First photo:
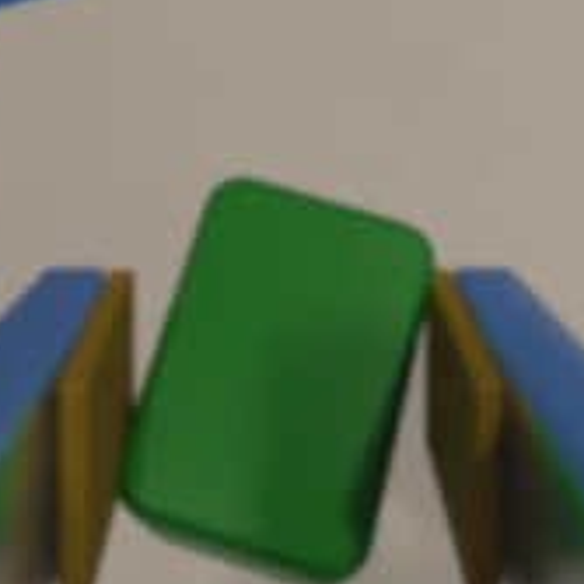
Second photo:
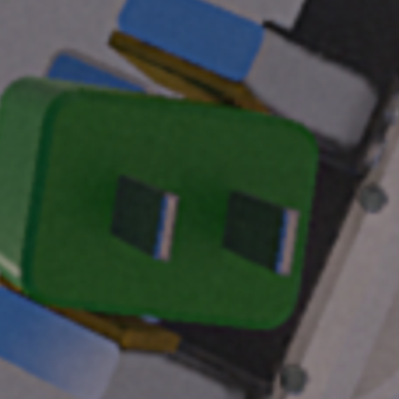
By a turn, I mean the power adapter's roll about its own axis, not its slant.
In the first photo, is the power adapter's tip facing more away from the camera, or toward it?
Away
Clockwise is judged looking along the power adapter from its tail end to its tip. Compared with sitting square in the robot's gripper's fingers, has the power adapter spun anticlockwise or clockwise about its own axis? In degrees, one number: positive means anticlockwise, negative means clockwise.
-17
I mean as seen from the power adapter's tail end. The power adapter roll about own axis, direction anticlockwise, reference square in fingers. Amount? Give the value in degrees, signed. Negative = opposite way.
-17
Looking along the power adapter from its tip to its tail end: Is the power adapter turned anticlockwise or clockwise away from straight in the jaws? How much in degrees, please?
17 degrees anticlockwise
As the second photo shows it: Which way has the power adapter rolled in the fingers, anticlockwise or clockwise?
Anticlockwise
